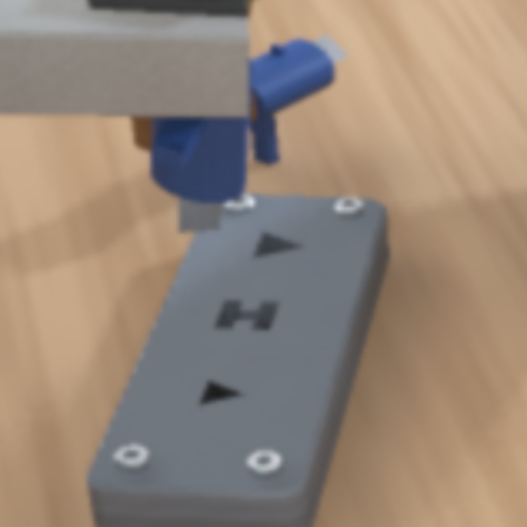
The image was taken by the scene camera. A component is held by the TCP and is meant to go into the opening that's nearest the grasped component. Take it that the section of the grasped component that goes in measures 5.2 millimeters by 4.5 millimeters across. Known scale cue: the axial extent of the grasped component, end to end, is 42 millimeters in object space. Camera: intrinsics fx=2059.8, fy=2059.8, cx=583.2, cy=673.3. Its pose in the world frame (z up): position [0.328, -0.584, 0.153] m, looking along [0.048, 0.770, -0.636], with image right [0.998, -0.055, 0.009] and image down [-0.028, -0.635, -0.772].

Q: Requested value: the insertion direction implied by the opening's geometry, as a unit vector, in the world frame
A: [0.00, 0.00, -1.00]
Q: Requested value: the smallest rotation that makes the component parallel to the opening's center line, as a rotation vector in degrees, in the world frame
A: [-11, -9, 0]
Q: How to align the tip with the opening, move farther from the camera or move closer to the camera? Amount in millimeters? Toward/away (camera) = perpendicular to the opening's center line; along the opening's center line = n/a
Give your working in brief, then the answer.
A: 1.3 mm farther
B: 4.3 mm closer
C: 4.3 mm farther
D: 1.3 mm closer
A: Tip at [196, 224], opening at [217, 393]
Gap along the axis ≈ 25.1 mm
Pushed straight in, it lands at [217, 398]
Its miss has a component of 5.1 px closer to the camera
Scale that way ≈ 4.0 px/mm
Offset = 5.1 / 4.0 = 1.3 mm
Final answer: A
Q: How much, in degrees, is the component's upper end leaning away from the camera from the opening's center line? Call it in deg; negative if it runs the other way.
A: -12
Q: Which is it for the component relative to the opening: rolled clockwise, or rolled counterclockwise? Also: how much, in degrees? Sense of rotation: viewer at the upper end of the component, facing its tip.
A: Can't tell exactly from this view: probably between 34 degrees clockwise and 3 degrees counterclockwise. A closer look or another angle would help.
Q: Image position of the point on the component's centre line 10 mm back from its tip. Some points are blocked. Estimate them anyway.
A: [199, 157]
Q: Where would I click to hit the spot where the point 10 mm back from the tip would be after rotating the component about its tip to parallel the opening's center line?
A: [187, 148]
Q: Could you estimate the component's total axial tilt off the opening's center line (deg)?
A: 14
